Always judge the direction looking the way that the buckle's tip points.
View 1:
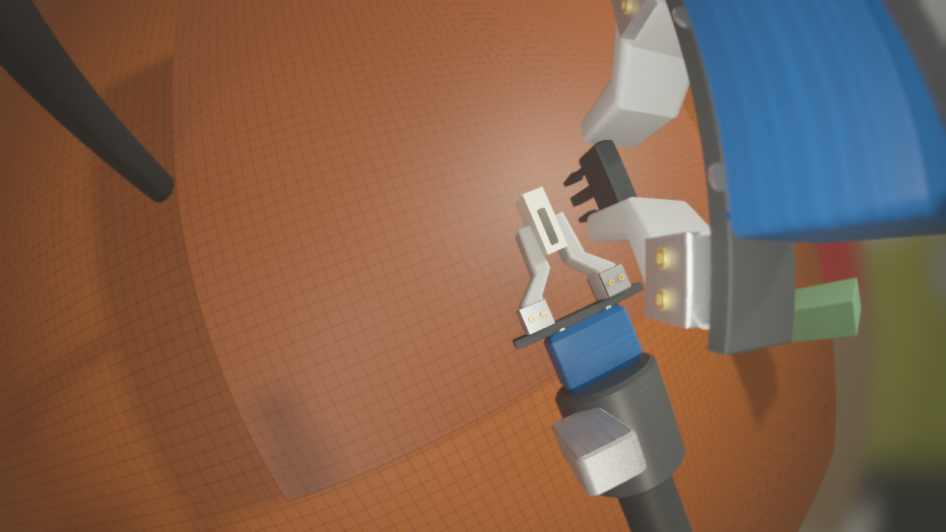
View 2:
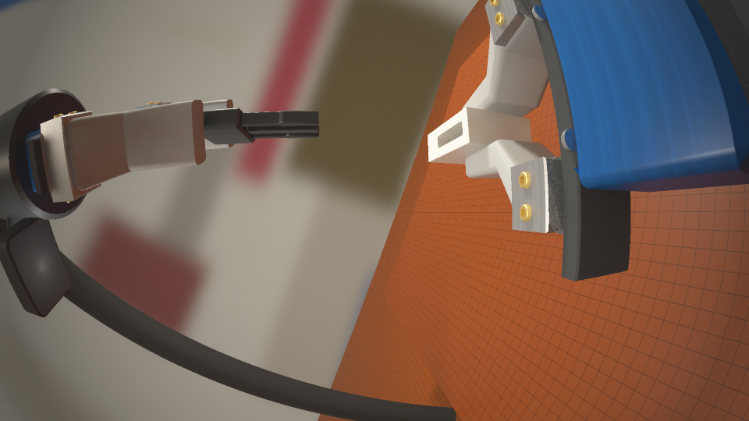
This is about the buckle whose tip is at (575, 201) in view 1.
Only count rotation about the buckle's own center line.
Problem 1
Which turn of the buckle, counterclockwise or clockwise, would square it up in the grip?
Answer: clockwise
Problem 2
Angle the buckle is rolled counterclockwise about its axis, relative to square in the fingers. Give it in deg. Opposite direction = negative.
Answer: 21
